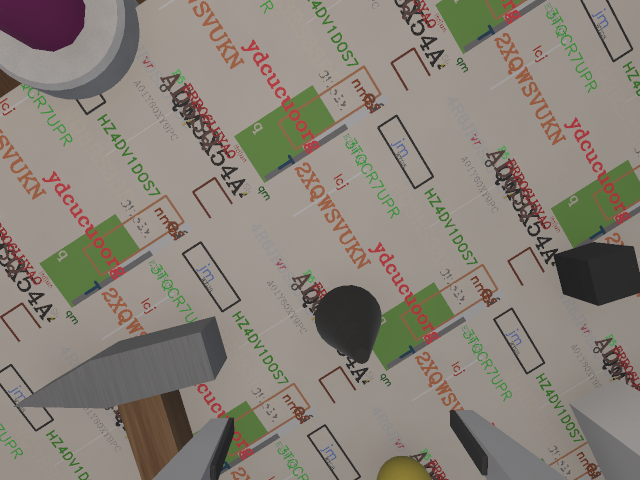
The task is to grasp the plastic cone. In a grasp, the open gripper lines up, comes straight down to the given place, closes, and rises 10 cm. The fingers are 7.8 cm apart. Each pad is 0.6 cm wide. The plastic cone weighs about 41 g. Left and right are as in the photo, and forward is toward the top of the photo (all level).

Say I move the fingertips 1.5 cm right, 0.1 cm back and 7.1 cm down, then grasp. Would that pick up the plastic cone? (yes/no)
yes

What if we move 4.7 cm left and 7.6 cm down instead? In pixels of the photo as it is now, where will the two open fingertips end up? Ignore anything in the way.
[181, 343] and [316, 339]

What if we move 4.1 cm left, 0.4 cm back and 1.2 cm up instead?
[97, 463] and [340, 454]

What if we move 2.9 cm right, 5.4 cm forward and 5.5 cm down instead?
[314, 254] and [465, 251]

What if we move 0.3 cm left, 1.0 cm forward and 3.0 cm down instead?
[241, 361] and [415, 356]

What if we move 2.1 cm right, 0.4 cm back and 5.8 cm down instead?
[299, 361] and [444, 357]
